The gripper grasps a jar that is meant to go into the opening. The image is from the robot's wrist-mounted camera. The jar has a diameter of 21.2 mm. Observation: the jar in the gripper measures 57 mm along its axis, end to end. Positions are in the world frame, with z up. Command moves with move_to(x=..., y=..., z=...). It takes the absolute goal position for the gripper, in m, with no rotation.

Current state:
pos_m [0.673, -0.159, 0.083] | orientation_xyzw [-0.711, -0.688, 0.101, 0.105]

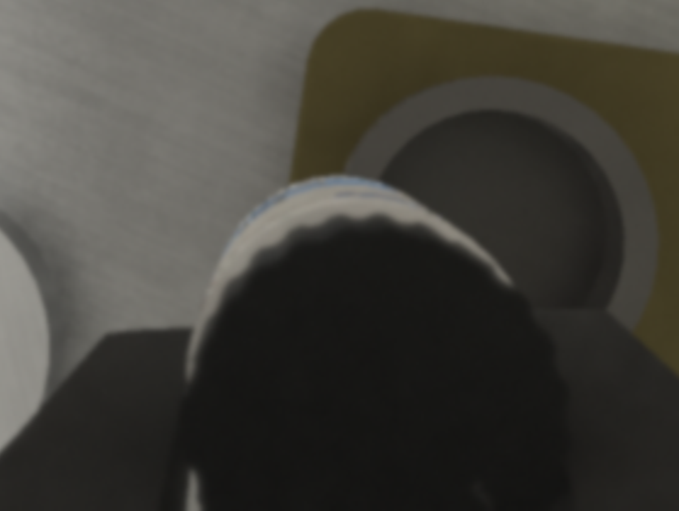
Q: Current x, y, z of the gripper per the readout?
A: [0.673, -0.159, 0.083]

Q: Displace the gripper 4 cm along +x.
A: move_to(x=0.713, y=-0.159, z=0.083)
